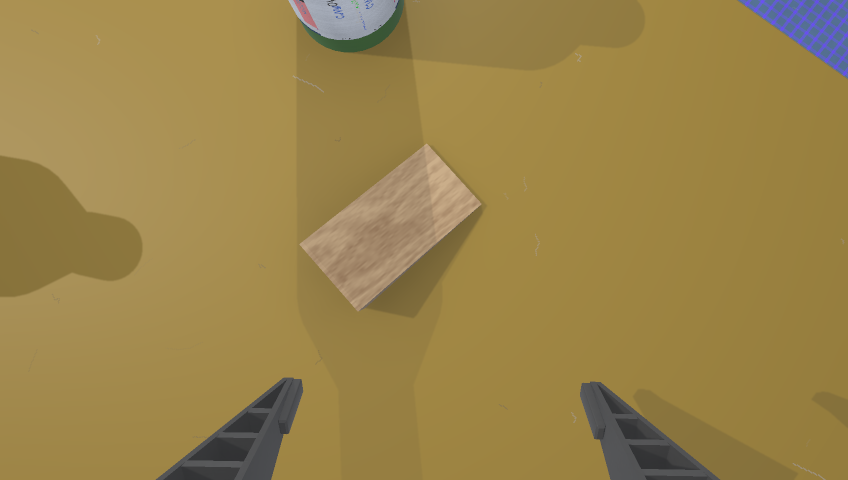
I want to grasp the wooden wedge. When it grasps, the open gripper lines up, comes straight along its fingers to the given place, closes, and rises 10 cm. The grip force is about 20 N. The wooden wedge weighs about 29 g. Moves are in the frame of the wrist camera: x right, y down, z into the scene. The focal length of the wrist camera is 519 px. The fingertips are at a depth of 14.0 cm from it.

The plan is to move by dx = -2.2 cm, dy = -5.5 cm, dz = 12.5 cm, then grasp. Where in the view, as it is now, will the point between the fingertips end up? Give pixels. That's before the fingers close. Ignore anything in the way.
(389, 209)

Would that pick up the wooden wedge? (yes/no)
no

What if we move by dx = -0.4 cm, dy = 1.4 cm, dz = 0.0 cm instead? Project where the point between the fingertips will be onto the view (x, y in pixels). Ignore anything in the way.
(424, 436)

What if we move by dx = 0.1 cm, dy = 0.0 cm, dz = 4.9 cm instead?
(439, 348)
